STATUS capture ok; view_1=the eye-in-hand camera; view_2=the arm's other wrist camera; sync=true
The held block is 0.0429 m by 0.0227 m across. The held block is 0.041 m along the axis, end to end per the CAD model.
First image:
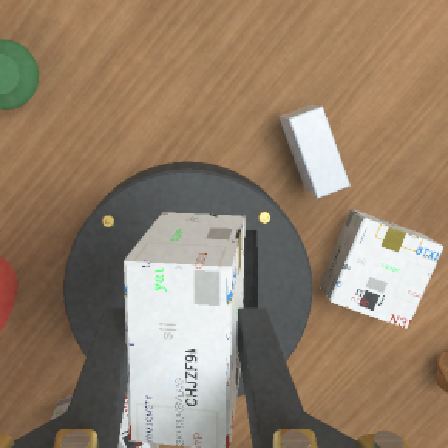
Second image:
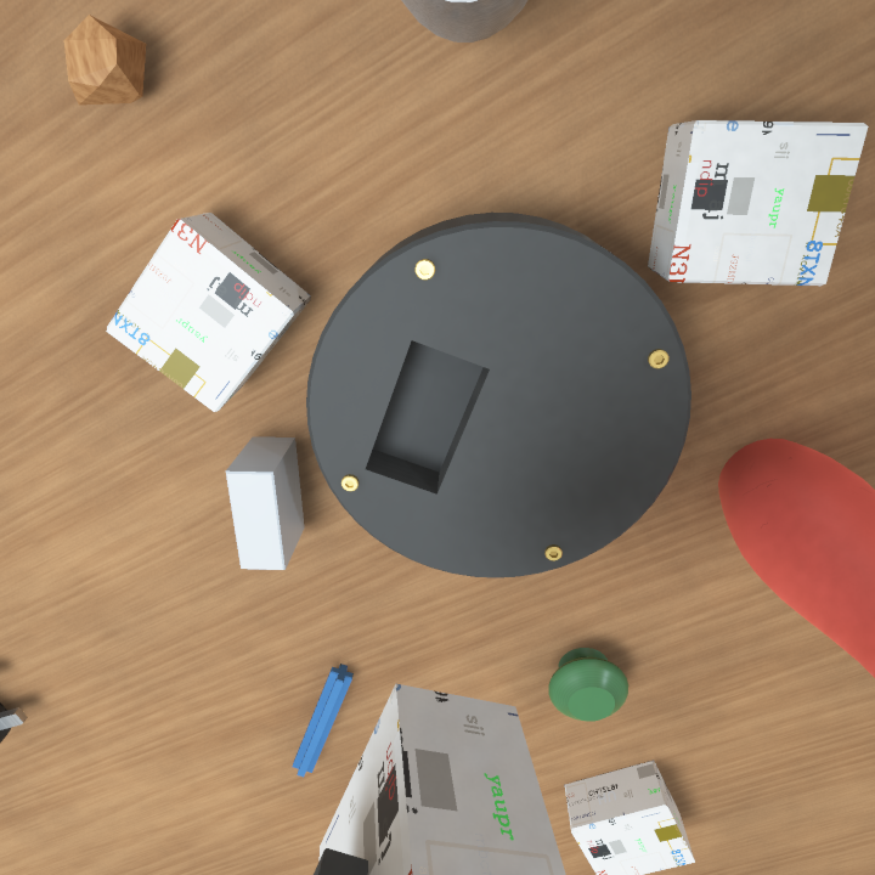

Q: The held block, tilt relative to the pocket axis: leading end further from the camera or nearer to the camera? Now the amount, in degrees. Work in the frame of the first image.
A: 1.4° nearer
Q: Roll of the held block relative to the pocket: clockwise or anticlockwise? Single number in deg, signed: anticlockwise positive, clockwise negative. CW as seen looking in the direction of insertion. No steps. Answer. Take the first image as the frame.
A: -1.3
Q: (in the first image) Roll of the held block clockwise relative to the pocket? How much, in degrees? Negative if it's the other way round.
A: 1.3
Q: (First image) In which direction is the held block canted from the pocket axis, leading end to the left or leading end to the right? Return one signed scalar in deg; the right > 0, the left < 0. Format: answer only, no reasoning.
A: 10.2
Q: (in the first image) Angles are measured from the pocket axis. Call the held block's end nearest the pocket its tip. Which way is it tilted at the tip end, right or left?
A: right
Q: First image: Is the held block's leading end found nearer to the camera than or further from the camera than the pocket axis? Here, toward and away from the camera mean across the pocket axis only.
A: nearer
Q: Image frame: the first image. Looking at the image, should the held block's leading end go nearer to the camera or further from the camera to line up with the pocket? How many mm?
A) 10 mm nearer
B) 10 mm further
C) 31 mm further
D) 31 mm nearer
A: C
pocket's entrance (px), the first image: [231, 278]
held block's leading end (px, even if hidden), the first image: [203, 286]
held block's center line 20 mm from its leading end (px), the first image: [192, 317]
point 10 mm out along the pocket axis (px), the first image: [233, 285]
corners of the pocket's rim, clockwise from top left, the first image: [204, 231], [257, 230], [257, 323], [205, 324]
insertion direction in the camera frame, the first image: [0.00, -0.16, 0.99]
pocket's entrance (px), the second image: [424, 421]
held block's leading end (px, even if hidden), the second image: [413, 775]
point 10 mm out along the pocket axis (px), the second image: [422, 434]
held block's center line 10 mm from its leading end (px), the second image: [418, 827]
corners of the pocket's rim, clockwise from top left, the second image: [411, 340], [489, 369], [437, 494], [365, 469]
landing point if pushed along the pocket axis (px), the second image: [438, 515]
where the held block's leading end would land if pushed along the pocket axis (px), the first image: [197, 216]
